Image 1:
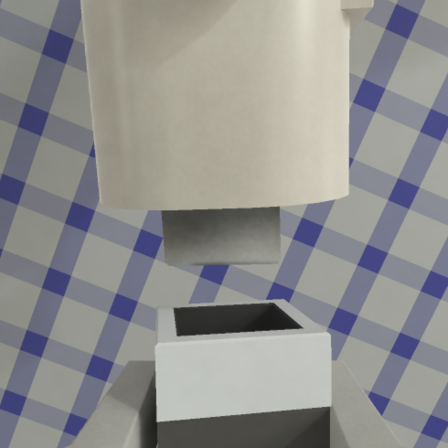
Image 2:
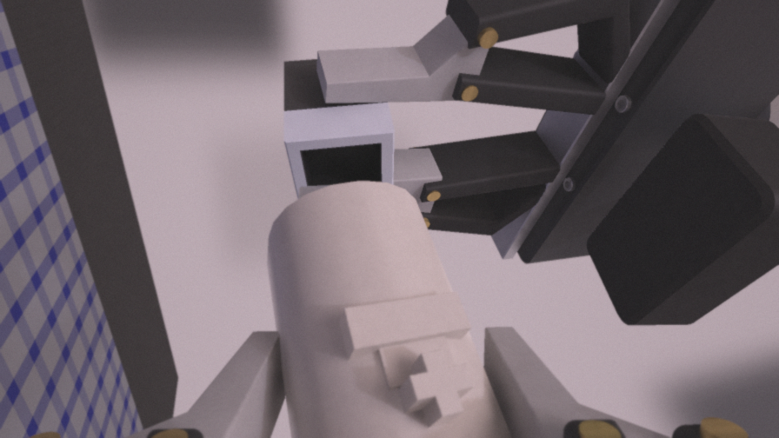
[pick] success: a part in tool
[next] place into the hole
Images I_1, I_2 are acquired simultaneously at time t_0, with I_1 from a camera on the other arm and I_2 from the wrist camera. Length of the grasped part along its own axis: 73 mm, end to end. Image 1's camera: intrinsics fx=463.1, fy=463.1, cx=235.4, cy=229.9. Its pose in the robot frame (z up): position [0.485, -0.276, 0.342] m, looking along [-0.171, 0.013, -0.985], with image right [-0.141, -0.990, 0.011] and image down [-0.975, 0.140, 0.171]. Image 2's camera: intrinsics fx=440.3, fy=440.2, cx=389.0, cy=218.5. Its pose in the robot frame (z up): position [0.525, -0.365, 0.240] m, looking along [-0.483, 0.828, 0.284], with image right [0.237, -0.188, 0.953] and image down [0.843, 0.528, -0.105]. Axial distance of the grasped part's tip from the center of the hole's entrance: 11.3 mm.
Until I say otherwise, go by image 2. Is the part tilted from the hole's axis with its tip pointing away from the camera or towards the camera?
Towards
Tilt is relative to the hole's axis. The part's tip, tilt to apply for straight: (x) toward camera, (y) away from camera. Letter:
y
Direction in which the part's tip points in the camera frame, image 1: [0.04, 0.98, 0.19]
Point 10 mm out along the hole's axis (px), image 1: [231, 261]
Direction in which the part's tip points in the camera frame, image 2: [-0.27, -0.78, 0.56]
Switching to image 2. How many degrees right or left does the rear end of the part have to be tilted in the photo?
8° left.
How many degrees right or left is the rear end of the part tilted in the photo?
8° right.
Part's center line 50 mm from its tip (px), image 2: [388, 416]
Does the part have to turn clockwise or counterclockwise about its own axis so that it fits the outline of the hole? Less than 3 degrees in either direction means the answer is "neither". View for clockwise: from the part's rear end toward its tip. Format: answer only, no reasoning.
Counterclockwise
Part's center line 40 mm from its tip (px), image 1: [217, 20]
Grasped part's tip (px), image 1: [227, 251]
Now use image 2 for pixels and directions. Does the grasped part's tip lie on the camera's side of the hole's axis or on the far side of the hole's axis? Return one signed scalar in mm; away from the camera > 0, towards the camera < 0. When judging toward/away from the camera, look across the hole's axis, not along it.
0
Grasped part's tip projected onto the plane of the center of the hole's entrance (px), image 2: [330, 176]
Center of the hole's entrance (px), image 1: [232, 317]
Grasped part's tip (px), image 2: [333, 209]
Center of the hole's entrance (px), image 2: [344, 175]
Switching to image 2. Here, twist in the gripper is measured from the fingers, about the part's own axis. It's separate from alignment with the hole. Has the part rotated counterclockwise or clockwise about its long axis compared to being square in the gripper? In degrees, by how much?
Clockwise, 14 degrees
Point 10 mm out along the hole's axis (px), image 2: [347, 203]
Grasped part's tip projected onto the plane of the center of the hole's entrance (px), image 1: [228, 312]
